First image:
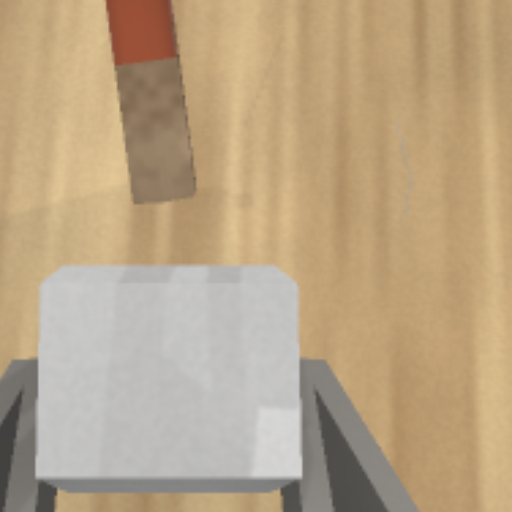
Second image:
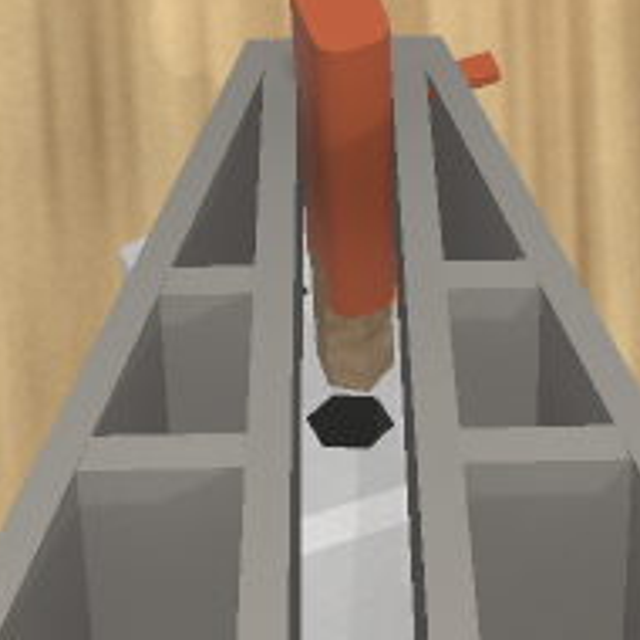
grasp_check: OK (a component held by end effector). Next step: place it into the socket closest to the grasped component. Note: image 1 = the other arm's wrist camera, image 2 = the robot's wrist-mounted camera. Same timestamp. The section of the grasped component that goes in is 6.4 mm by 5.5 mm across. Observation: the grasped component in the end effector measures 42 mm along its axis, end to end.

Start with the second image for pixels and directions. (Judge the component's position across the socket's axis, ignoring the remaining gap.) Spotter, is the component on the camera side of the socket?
Yes
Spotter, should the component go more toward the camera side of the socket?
No
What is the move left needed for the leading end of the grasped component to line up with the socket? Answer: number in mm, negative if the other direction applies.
0.6
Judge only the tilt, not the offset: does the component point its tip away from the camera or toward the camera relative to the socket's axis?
Away
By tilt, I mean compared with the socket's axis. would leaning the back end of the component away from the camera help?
yes
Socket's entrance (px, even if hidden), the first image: [165, 281]
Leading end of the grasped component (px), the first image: [165, 198]
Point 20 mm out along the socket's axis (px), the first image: [165, 59]
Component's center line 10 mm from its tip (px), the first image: [150, 84]
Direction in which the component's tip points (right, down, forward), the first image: [0.13, 0.99, 0.01]
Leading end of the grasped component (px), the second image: [355, 360]
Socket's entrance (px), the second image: [350, 421]
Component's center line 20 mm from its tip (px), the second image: [347, 203]
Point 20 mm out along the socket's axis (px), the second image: [343, 209]
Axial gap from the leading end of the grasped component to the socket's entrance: 7.0 mm
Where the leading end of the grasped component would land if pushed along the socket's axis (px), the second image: [357, 433]
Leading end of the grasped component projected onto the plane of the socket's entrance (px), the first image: [165, 278]
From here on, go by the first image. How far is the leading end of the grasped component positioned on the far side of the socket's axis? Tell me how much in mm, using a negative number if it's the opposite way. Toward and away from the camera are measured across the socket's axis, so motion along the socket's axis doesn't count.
-1.6
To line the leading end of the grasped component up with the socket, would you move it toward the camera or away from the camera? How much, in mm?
1.6 mm away
